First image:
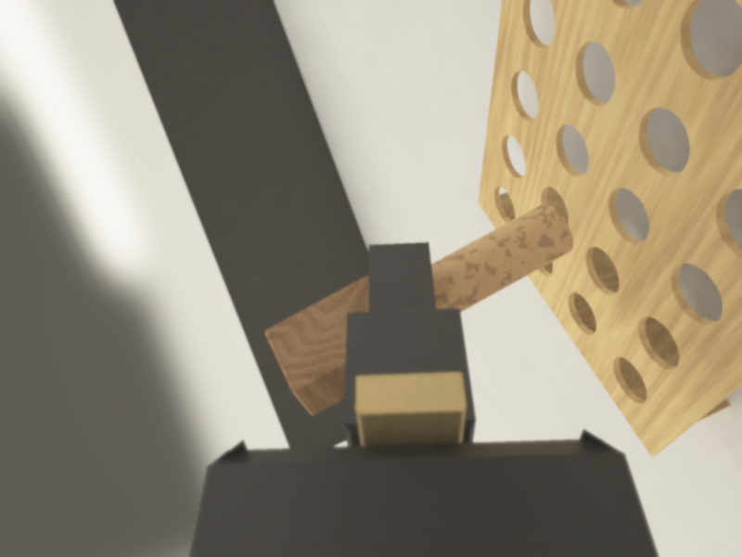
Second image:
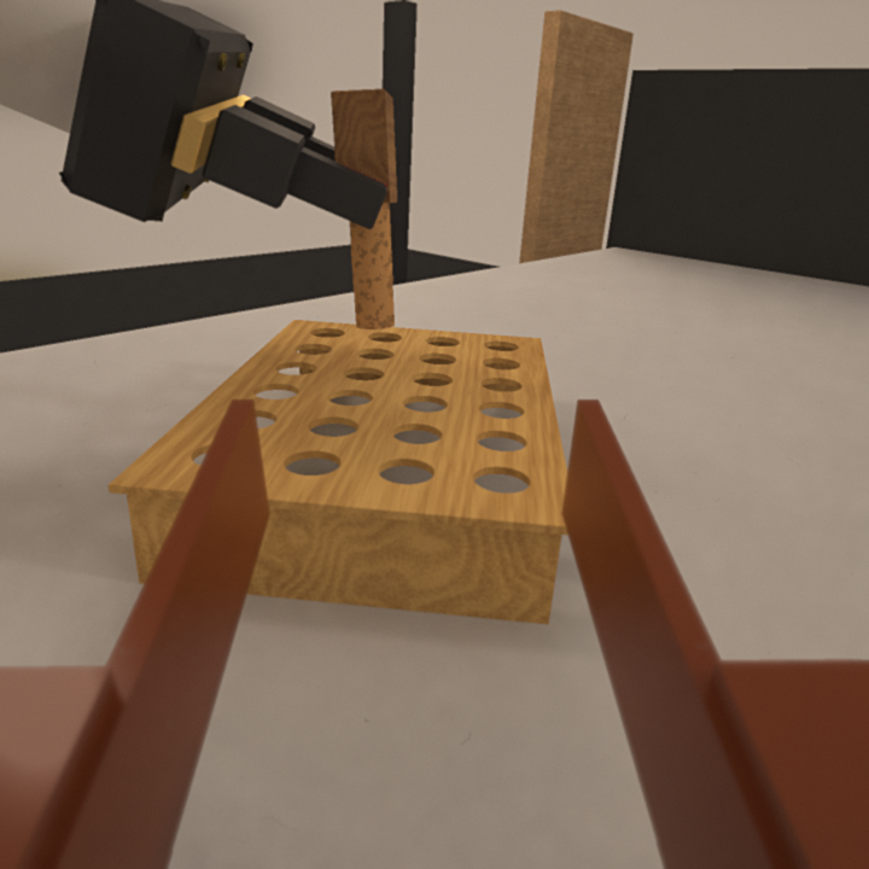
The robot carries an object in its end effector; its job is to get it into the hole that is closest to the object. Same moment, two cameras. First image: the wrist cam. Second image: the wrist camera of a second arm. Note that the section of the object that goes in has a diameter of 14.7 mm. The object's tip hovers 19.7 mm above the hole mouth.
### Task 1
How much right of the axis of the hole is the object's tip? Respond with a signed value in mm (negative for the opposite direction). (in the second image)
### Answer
4

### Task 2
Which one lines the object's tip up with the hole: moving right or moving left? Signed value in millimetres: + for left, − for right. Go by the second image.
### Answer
4

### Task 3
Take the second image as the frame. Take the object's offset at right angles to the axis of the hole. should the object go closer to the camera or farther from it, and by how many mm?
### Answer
farther from the camera, 2 mm

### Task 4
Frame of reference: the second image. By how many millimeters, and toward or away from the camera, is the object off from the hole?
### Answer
2 mm toward the camera.

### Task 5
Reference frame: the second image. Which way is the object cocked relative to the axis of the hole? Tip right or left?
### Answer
Right

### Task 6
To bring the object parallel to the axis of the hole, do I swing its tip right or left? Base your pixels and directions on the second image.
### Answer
Left

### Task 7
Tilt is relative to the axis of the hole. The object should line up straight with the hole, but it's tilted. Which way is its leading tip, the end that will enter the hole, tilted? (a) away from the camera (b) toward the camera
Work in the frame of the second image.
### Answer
b

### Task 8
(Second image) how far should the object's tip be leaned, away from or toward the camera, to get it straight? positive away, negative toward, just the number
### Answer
+6°
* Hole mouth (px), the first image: (627, 216)
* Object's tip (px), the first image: (555, 228)
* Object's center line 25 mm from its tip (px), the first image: (475, 271)
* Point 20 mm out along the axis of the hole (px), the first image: (562, 242)
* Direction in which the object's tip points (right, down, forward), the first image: [0.88, -0.47, 0.12]
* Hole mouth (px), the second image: (363, 373)
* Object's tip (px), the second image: (375, 326)
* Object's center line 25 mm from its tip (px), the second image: (371, 258)
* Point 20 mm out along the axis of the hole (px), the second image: (364, 323)
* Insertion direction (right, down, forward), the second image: [-0.05, 0.91, 0.40]
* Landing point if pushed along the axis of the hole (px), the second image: (374, 375)
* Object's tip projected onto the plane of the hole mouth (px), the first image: (619, 203)

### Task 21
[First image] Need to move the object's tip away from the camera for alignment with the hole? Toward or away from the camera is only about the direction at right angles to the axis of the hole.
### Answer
No

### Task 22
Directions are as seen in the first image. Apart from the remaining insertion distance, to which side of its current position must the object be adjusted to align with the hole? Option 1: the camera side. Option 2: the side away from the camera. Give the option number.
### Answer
1
